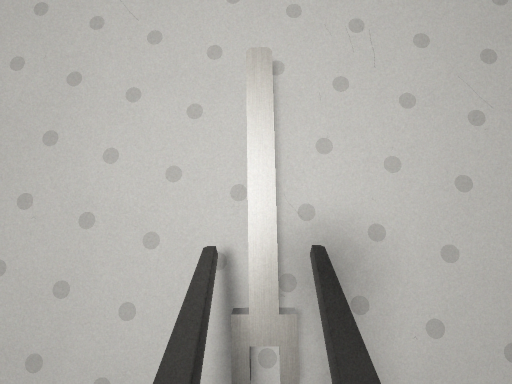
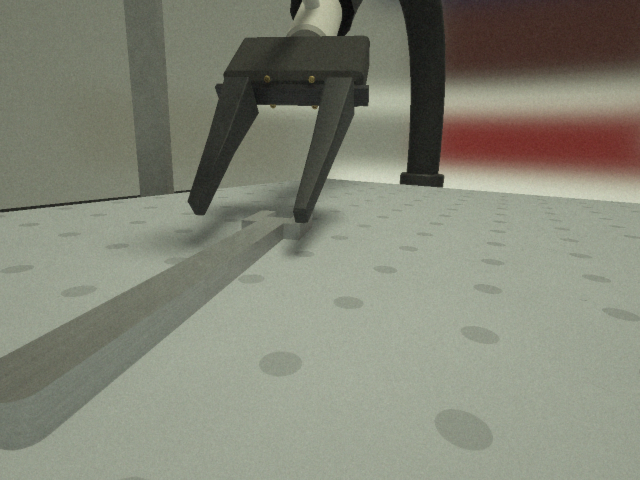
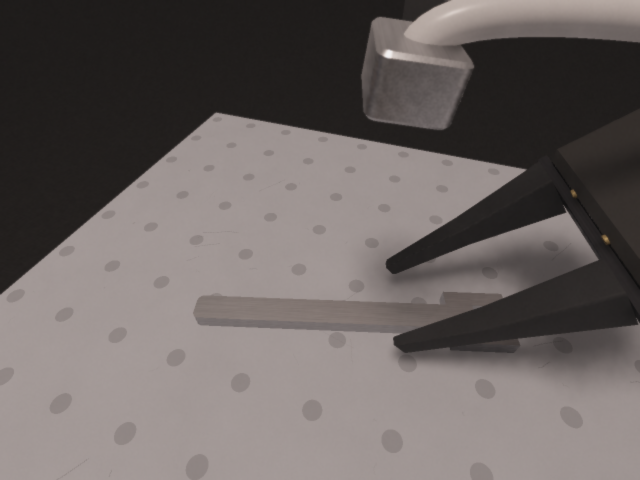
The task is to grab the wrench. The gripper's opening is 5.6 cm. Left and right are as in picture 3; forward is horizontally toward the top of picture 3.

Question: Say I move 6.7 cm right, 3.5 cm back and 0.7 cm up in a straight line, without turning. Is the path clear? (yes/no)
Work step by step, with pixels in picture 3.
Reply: Path of the gripper's tip: (392, 303) to (512, 345)
Height above the table: 2.4 cm to 3.1 cm
Nothing is in the way.
Answer: yes
